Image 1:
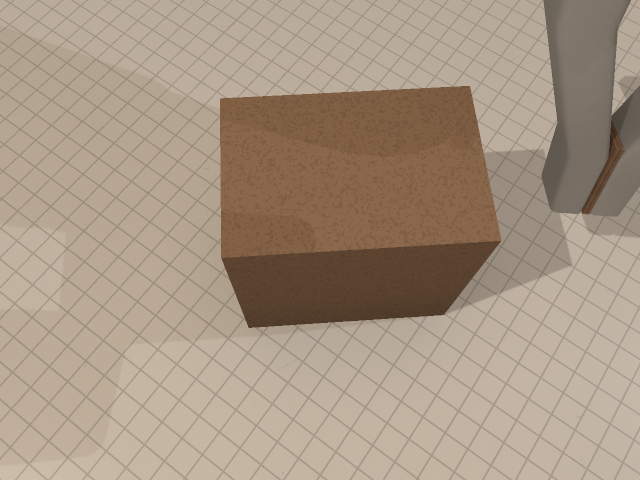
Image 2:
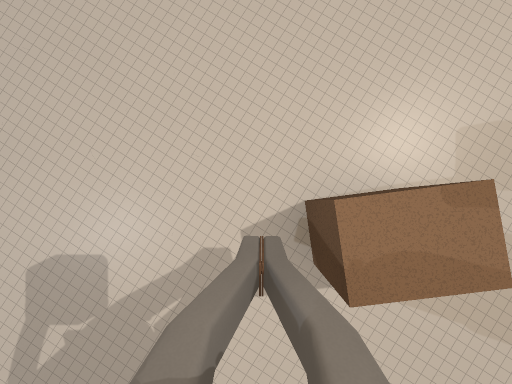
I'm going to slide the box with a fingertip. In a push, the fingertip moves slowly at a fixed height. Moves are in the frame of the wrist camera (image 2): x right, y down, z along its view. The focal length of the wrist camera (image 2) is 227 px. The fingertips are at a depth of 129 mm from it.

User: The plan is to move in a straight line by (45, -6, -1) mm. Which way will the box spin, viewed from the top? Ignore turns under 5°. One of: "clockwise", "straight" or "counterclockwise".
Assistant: straight
